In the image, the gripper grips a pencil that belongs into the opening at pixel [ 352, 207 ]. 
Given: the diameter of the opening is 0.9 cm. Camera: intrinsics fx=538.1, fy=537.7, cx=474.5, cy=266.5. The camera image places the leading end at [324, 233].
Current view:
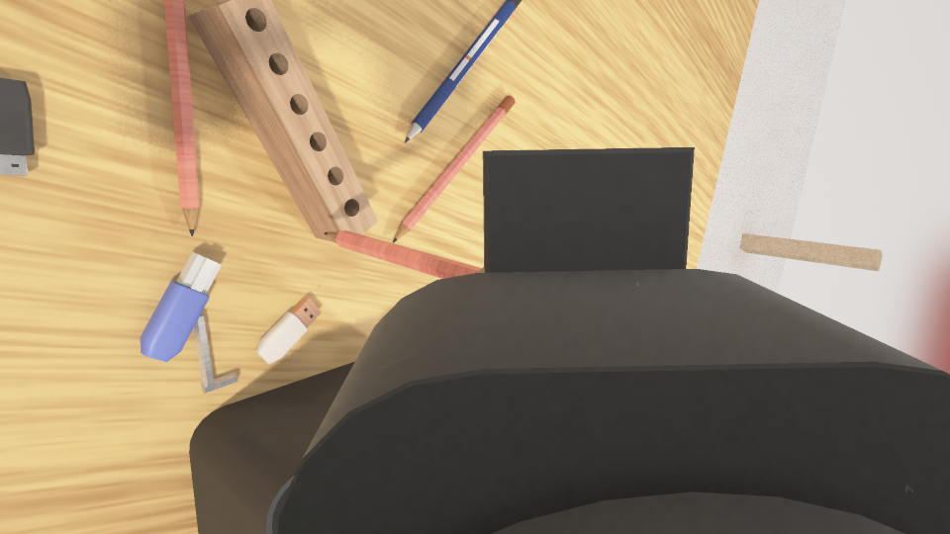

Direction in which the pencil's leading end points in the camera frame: [-0.79, -0.22, 0.58]
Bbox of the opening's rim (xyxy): [344, 198, 359, 216]
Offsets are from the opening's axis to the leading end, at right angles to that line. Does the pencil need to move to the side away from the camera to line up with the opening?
Yes
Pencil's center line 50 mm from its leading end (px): [401, 255]
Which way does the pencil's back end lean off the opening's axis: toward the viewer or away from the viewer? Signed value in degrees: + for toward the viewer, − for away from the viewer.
-5
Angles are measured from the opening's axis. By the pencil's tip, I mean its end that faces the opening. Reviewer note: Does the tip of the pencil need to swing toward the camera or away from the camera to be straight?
The tip needs to swing 5° away from the camera.
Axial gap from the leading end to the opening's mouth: 10.0 mm
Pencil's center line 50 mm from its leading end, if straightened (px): [394, 249]
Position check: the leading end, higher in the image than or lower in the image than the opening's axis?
Lower
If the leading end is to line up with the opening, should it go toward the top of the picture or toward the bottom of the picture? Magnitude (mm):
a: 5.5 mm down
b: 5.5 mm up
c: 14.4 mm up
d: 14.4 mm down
c
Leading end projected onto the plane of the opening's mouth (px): [312, 230]
